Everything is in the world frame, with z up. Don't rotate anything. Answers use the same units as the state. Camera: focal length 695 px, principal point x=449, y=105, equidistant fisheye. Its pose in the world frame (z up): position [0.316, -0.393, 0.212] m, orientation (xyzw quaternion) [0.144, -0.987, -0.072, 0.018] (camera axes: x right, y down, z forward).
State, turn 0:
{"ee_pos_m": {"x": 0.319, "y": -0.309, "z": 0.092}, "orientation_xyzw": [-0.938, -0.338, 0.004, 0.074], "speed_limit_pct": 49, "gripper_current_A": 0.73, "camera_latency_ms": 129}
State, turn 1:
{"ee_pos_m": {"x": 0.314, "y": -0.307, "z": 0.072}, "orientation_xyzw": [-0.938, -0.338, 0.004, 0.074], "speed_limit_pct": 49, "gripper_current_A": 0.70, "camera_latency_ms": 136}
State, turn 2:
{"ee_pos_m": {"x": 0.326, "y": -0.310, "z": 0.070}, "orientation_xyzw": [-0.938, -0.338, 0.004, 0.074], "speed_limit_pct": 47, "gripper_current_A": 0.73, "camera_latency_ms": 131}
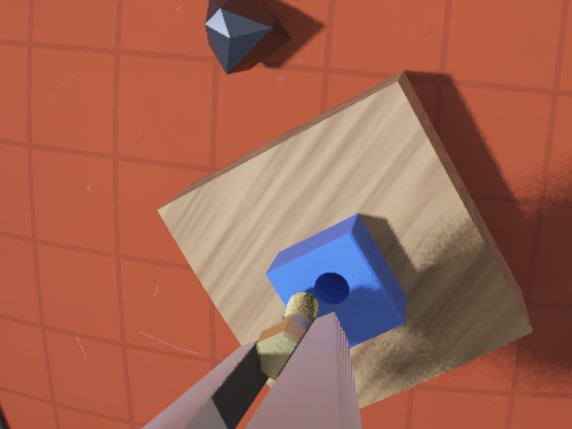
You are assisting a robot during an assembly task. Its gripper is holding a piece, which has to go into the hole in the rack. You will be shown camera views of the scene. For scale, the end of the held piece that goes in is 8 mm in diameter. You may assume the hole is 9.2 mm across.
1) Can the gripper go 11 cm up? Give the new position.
{"x": 0.326, "y": -0.310, "z": 0.180}
